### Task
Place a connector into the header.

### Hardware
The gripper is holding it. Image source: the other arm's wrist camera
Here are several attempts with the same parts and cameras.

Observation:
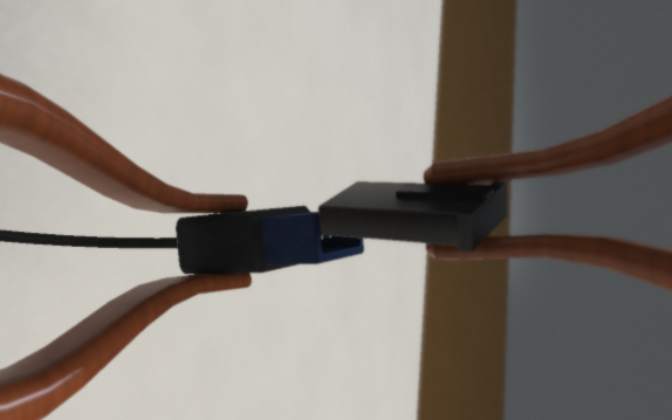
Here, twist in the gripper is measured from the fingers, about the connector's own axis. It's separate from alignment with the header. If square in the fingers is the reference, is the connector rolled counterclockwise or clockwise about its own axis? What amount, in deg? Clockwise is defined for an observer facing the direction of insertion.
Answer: counterclockwise, 20°

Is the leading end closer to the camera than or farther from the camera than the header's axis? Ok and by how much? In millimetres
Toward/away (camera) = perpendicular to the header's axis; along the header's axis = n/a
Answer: closer, 6.2 mm

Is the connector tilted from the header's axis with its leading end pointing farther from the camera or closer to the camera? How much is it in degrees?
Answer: 0°

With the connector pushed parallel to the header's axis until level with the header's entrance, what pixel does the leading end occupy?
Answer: (323, 208)

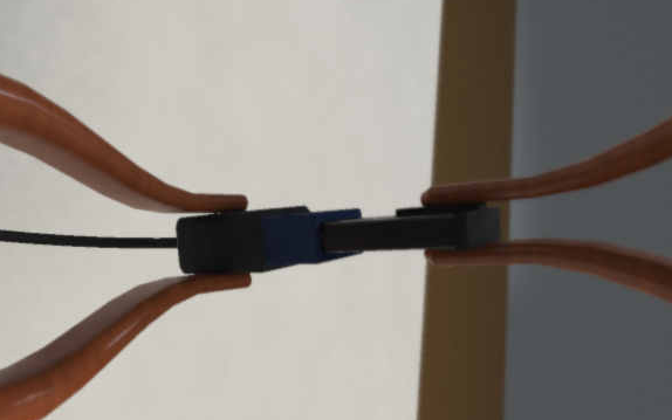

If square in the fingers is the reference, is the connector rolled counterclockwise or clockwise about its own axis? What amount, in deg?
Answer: 0°

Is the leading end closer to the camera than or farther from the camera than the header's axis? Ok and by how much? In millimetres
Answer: 0.0 mm

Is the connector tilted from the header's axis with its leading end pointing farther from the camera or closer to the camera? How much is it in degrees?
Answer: 0°

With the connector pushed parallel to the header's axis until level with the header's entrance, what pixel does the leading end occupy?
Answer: (341, 234)

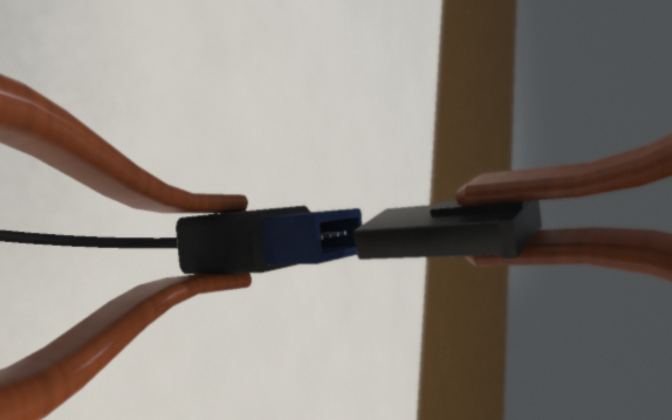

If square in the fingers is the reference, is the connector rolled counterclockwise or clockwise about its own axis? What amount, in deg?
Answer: 0°

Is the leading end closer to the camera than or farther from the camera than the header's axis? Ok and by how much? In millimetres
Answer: closer, 1.6 mm

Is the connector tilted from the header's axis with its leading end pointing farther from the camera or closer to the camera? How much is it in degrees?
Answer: closer, 1°

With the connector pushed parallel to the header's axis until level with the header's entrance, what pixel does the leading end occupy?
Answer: (337, 235)

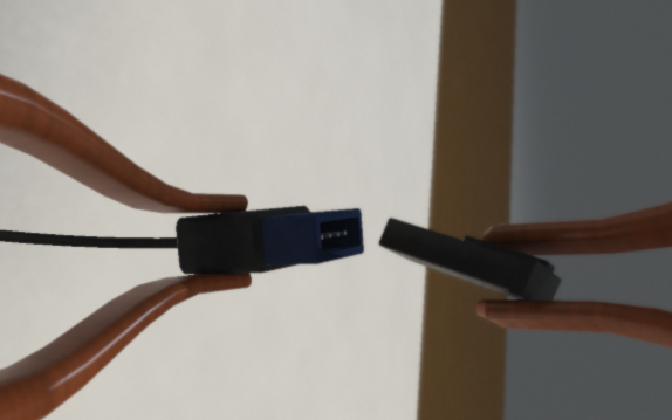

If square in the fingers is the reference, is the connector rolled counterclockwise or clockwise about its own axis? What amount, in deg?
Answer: counterclockwise, 4°

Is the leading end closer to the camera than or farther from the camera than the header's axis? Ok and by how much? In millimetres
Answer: farther, 4.7 mm

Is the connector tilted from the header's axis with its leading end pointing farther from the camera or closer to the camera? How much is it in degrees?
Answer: farther, 4°

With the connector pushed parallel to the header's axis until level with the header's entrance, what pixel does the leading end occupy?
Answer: (353, 241)

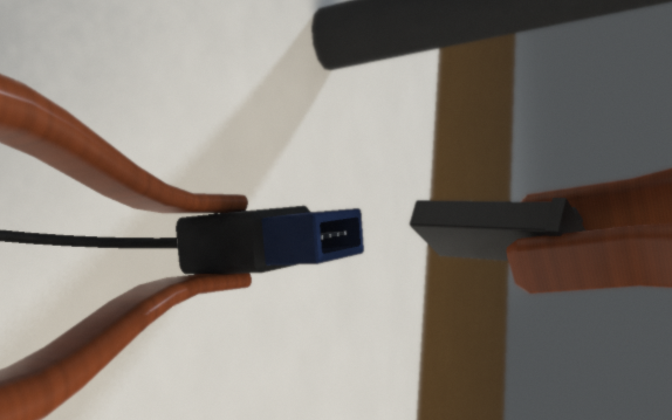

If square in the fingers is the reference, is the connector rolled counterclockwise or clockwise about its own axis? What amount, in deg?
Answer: counterclockwise, 31°

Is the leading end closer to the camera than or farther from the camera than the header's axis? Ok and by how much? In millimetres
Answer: farther, 13.8 mm

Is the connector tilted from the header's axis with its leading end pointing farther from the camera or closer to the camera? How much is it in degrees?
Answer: farther, 5°

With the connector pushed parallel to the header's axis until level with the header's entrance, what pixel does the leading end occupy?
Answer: (373, 231)

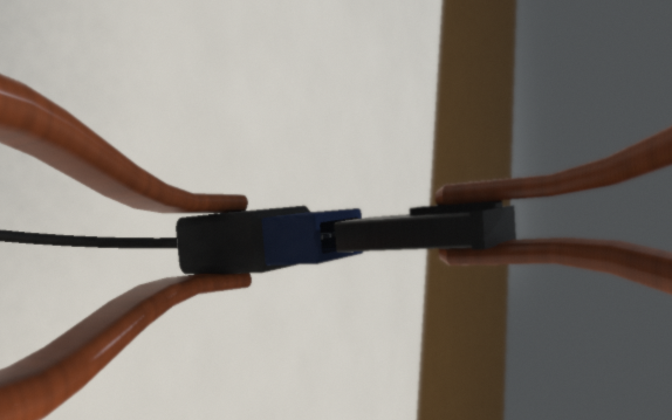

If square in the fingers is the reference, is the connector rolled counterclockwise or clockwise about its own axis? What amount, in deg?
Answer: 0°

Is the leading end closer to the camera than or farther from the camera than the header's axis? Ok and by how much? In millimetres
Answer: 0.0 mm

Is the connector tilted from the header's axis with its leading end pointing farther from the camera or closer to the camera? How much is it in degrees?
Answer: 0°

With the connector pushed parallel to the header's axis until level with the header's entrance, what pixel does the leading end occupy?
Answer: (341, 234)

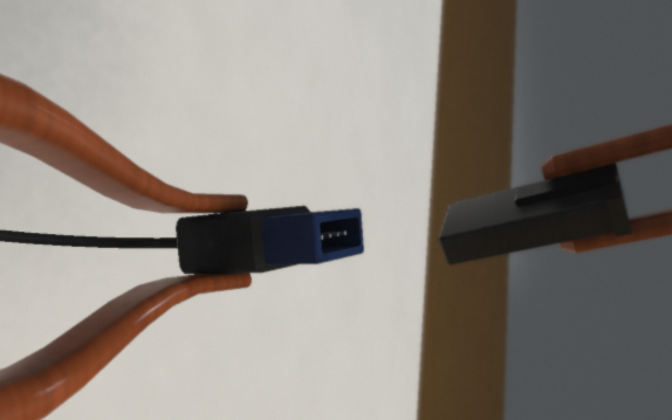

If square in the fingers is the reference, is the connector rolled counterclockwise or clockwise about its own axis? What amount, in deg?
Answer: counterclockwise, 22°

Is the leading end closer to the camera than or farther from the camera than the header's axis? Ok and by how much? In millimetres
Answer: farther, 1.9 mm

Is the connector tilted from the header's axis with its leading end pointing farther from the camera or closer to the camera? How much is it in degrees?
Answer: closer, 7°

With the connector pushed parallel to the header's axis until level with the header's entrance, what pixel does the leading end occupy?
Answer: (346, 238)
